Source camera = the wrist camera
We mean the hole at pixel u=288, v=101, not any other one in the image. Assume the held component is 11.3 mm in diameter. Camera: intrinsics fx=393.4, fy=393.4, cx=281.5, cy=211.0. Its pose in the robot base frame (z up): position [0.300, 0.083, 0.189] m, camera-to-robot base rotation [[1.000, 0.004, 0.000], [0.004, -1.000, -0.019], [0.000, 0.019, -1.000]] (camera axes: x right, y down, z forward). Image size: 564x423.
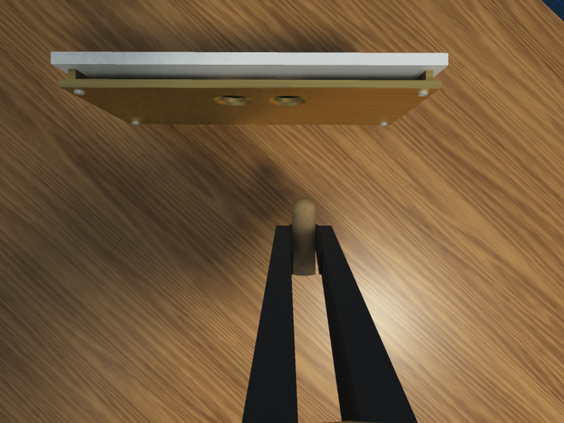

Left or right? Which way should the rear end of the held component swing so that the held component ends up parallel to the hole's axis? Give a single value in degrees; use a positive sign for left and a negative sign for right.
0
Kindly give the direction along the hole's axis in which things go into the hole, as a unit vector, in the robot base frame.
[0.00, 1.00, 0.00]
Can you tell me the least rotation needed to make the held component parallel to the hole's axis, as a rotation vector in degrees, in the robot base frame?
[0, 0, 0]
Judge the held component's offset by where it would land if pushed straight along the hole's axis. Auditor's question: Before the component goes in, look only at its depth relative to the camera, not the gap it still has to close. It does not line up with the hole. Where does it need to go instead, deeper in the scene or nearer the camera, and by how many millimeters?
Nearer the camera, 12.1 mm
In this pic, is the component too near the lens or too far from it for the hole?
Too far
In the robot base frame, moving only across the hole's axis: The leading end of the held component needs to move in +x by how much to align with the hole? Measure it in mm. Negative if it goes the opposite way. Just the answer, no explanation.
-7.9
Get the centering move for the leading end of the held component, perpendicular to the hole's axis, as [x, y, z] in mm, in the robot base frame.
[-7.9, 0.0, 11.9]
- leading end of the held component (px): (303, 197)
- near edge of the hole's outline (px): (287, 96)
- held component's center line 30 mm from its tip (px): (303, 259)
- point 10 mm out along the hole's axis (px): (287, 123)
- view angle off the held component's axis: 89 degrees
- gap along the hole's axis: 42.9 mm
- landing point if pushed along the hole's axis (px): (304, 107)
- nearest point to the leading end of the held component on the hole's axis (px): (287, 197)
